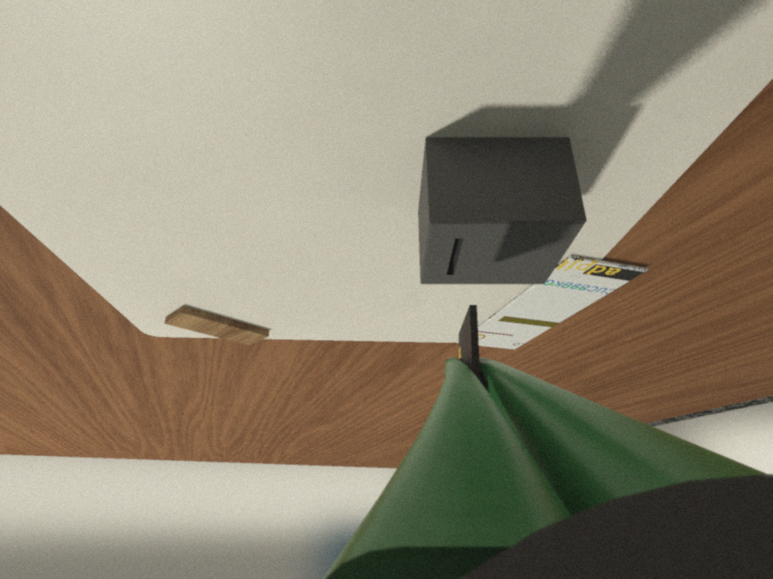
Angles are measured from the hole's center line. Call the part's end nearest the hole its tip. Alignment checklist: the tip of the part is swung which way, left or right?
right

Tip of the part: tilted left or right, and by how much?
Right by 2°

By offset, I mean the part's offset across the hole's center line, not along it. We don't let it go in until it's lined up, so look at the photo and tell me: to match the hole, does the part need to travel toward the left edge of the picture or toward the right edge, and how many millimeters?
Toward the left edge, 2.6 mm
